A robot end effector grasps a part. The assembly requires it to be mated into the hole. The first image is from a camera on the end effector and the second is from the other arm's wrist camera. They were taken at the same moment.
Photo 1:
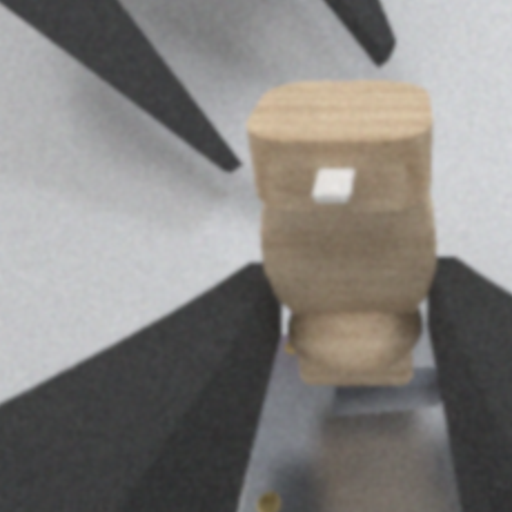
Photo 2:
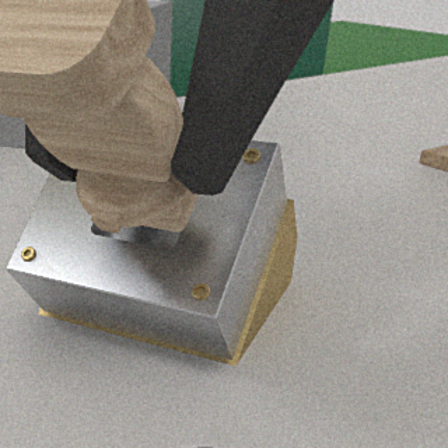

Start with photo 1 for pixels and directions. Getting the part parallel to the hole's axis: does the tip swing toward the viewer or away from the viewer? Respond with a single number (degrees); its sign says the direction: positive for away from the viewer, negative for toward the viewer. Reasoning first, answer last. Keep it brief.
If it were straight, the part would be seen about 43° from end-on
It's seen about 42° from end-on
Its tail end leans 43 - 42 = 1° toward the viewer, so its tip points away from the viewer
So: -1

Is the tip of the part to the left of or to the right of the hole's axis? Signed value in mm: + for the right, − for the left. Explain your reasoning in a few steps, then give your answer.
Tip at [358, 365], hole at [386, 390]
Gap along the axis ≈ 8.7 mm
Pushed straight in, it lands at [362, 393]
Its miss has a component of 24.5 px to the left
Scale that way ≈ 4.4 px/mm
Offset = 24.5 / 4.4 = 5.6 mm
So: -5.6

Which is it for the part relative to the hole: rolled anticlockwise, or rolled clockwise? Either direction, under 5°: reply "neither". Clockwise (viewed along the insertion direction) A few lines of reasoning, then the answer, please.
Across its tip, its midline runs from [306, 365] to [409, 365]
Matched to the hole, that would run from [305, 368] to [409, 363]
So it's rolled about 3° clockwise
So: neither

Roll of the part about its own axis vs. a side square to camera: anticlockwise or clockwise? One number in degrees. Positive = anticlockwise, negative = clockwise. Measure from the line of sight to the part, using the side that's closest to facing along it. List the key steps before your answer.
Across its tip, its midline runs from [306, 365] to [409, 365]
Square to the camera, that would run from [305, 370] to [409, 361]
So it's rolled about 6° clockwise
So: -6

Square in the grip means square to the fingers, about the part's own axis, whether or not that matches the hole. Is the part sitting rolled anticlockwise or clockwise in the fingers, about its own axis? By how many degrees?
3° clockwise
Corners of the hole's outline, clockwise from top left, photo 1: [334, 374], [436, 365], [442, 406], [331, 416]
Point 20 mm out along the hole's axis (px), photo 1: [378, 324]
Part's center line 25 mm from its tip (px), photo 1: [352, 276]
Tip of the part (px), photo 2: [148, 207]
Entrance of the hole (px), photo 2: [137, 222]
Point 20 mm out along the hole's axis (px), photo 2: [115, 178]
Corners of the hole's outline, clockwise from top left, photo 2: [103, 197], [188, 211], [173, 250], [88, 233]
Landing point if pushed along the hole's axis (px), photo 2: [157, 225]
